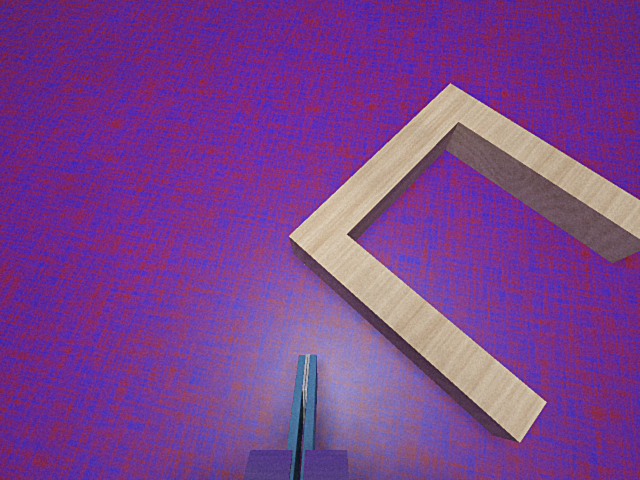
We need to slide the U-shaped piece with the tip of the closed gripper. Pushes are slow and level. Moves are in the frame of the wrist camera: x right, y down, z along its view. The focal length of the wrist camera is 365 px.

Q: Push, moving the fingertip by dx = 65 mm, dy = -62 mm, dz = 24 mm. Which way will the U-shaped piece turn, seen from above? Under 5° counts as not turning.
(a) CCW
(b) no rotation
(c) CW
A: b
